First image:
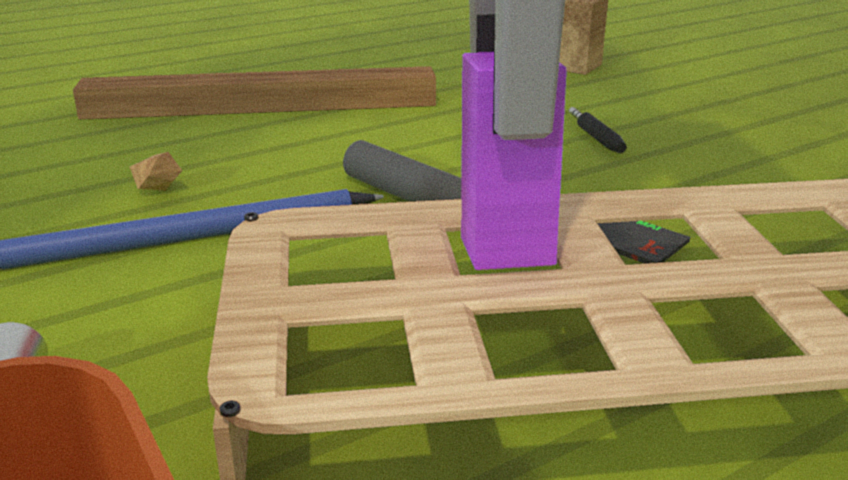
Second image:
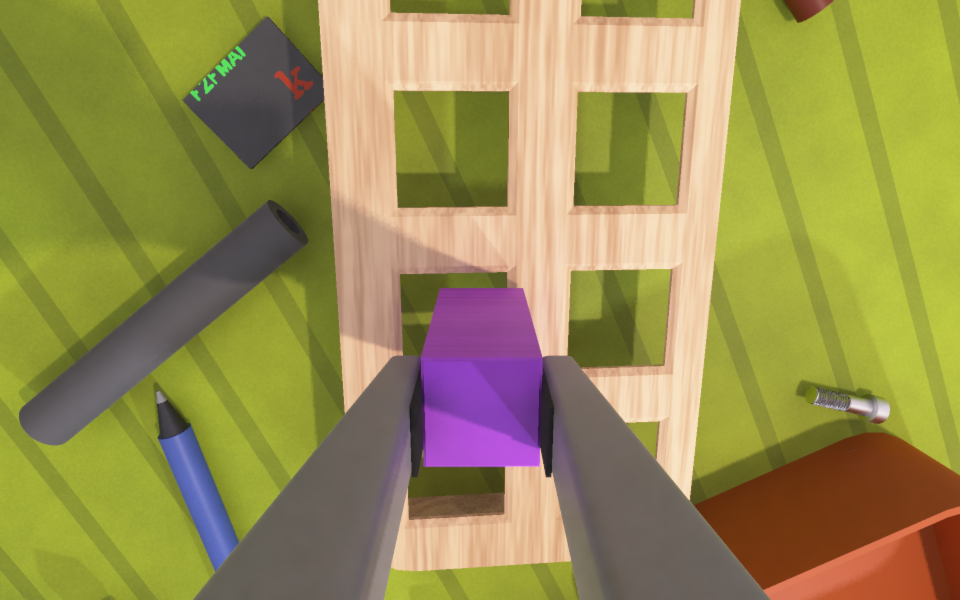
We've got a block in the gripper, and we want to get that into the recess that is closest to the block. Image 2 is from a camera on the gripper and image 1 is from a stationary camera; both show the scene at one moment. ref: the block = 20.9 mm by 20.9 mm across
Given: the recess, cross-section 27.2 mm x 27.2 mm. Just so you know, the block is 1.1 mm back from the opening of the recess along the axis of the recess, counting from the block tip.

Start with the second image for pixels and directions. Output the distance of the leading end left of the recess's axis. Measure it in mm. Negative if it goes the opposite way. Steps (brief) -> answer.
Leading end at [481, 327], recess at [454, 325]
Gap along the axis ≈ 1.1 mm
Pushed straight in, it lands at [481, 325]
Its miss has a component of 25.7 px right
Scale that way ≈ 3.88 px/mm
Offset = 25.7 / 3.88 = 6.6 mm
Final answer: -6.6
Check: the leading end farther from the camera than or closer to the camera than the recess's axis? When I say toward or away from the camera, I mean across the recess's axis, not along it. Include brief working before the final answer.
The second image: leading end at [481, 327], recess at [454, 325]
The first image: leading end at [506, 252], recess at [501, 243]
Let g be the gap along the axis, d the offset away from the second image's camera, and s the offset to the right in the second image
s ≈ 6.6 mm
In the second image it looks 1.4 mm out along the axis: 0.3 g + 0.95 d - 0.07 s = 1.4
In the first image it looks -2.2 mm out along the axis: 0.88 g - 0.2 d - 0.42 s = -2.2
Solving: g = 1.0 mm, d = 1.6 mm
Final answer: Farther
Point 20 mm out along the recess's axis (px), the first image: [505, 175]
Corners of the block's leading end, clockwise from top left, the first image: [463, 240], [534, 235], [553, 265], [476, 270]
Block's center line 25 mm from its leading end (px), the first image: [509, 161]
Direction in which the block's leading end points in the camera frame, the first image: [0.01, 0.92, 0.38]
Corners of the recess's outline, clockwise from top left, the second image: [399, 275], [507, 273], [506, 373], [403, 377]
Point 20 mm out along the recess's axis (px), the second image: [459, 352]
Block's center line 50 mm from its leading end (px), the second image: [481, 413]
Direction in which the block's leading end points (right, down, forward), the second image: [0.00, -0.26, 0.97]
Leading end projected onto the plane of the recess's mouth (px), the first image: [506, 255]
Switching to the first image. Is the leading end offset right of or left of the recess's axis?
Right
